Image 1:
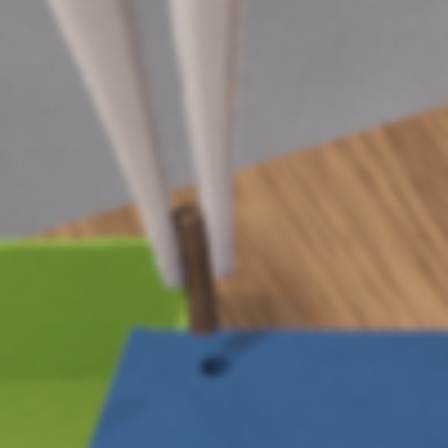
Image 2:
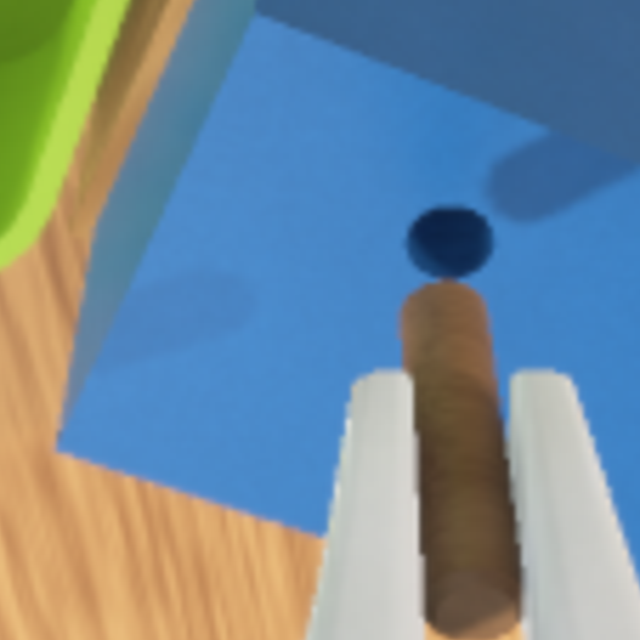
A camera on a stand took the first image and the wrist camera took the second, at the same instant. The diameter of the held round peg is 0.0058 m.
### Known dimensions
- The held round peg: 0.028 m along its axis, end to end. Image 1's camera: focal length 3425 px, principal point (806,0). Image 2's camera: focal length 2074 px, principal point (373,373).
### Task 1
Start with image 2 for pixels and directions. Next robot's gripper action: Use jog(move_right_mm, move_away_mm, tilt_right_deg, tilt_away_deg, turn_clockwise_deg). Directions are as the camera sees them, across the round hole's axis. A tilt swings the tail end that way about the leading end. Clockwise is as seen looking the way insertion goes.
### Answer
jog(0.8, 0.5, -2, -1, 0)

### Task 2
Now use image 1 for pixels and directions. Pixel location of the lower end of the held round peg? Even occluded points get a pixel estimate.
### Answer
(205,329)

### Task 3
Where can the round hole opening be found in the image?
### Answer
(216,365)

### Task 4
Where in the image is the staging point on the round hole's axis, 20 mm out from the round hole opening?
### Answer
(200,281)

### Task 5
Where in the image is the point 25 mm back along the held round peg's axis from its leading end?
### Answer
(189,222)

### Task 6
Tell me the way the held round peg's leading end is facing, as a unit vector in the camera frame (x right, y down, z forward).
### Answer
[0.01, 0.83, 0.56]

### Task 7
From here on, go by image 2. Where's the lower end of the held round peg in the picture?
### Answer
(443,310)

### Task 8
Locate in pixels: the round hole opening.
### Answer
(450,242)

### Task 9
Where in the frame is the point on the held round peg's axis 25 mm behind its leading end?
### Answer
(471,578)

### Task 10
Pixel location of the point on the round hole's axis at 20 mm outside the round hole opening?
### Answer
(462,427)

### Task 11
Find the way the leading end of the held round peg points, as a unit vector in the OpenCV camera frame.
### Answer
[-0.04, -0.62, 0.78]

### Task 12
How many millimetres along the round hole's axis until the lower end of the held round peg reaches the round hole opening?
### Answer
8.5 mm

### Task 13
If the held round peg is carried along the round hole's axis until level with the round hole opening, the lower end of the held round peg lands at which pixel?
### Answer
(438,237)

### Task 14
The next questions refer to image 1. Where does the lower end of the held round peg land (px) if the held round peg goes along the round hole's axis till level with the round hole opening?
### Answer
(211,365)

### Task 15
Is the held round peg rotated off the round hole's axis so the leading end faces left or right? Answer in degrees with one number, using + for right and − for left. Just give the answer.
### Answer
-2

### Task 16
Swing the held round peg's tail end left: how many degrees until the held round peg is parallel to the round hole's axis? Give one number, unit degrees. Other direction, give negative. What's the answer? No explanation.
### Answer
2
